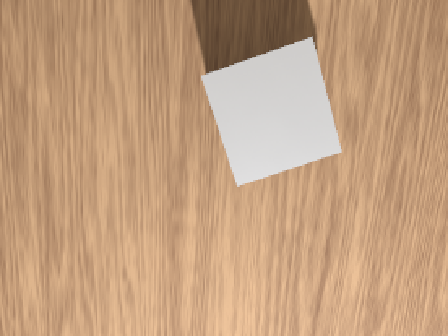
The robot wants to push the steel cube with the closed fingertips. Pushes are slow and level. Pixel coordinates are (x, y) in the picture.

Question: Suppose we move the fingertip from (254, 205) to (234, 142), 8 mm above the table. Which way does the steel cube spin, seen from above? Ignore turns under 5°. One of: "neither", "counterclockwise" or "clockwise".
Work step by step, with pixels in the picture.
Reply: In the picture, it goes mostly up.
The center of mass is at (269, 114).
The push's line passes left of the center of mass.
Pushing up, left of the center of mass, turns it clockwise.
Answer: clockwise
